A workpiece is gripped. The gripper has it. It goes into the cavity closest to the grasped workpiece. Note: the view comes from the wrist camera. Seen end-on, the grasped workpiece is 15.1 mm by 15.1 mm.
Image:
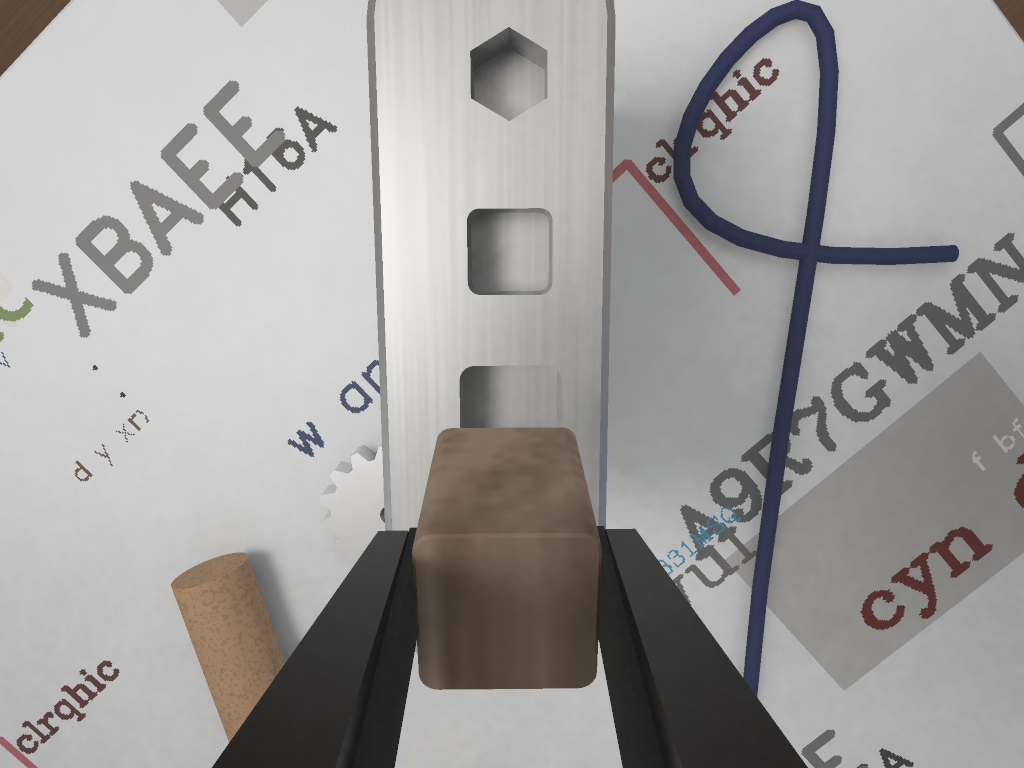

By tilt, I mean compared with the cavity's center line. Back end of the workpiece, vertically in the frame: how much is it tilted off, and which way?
8.6°, down

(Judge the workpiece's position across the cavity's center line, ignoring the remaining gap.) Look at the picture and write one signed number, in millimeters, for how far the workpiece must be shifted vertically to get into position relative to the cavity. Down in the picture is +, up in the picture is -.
+0.8 mm

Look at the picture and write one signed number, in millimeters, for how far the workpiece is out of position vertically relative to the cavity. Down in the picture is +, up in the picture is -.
-0.8 mm

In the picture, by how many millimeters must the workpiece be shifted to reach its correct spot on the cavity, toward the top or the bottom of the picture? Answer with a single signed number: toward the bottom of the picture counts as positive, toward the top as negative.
+0.8 mm
